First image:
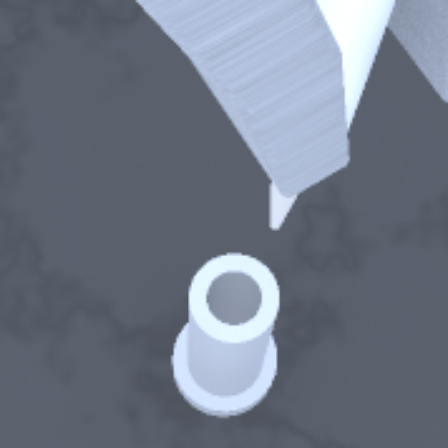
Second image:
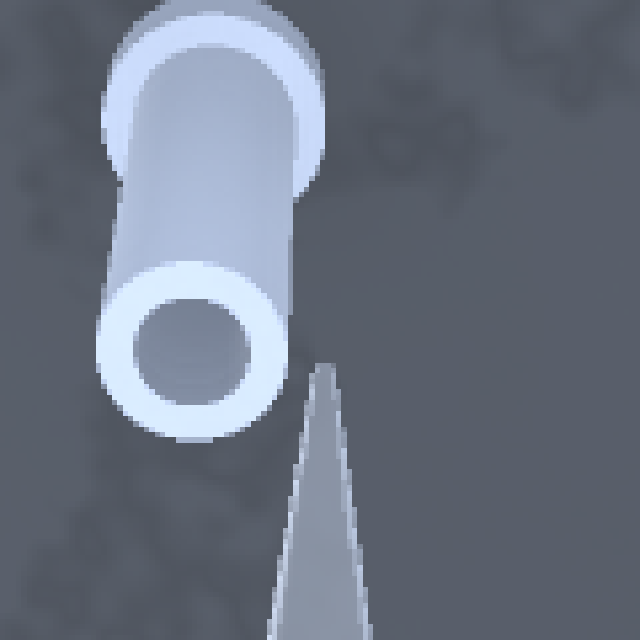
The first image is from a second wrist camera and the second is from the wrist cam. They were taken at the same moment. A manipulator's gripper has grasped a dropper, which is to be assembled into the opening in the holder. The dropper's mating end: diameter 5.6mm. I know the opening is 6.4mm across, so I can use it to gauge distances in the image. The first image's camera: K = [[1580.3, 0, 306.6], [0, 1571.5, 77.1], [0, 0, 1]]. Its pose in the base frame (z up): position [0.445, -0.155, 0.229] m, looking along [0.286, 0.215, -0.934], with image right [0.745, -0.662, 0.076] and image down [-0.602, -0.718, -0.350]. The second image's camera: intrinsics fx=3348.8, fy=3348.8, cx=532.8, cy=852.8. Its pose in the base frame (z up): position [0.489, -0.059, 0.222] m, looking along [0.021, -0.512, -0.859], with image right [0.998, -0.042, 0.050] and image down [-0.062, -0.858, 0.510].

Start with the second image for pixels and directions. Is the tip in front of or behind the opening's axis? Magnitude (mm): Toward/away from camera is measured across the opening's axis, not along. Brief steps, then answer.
The second image: tip at (324, 371), opening at (192, 352)
The first image: tip at (275, 224), opening at (234, 297)
Let g be the gap along the axis, d the offset away from the second image's camera, and s the offset to the right in the second image
s ≈ 7.1 mm
In the second image it looks 0.2 mm out along the axis: 0.38 g + 0.92 d - 0.05 s = 0.2
In the first image it looks 8.7 mm out along the axis: 0.22 g - 0.73 d + 0.64 s = 8.7
Solving: g = 8.8 mm, d = -3.0 mm
Final answer: 3.0 mm in front
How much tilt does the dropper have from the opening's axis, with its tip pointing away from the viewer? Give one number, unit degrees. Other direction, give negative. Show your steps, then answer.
If it were straight, the dropper would be seen about 22° from end-on
It's seen about 24° from end-on
Its rear end leans 24 - 22 = 2° away from the viewer, so its tip points toward the viewer
Final answer: -2
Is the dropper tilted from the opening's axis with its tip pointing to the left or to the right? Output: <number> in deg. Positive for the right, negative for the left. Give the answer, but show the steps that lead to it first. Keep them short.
Tip at (324, 371)
20 mm back along its center line: (321, 543)
If it were straight, that would be at (322, 535)
The difference has a component of 0.8 px to the left
At about 21.18 px/mm, that's 0.8 / 21.18 = 0.0 mm
Its rear end leans asin(0.0 / 20) = 0° that way
Final answer: 0
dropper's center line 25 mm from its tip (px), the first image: (292, 162)
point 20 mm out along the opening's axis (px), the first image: (240, 256)
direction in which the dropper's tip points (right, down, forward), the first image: [-0.09, 0.33, 0.94]
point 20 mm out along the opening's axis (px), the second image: (176, 505)
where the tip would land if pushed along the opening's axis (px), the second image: (324, 309)
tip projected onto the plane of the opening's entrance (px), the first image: (271, 244)
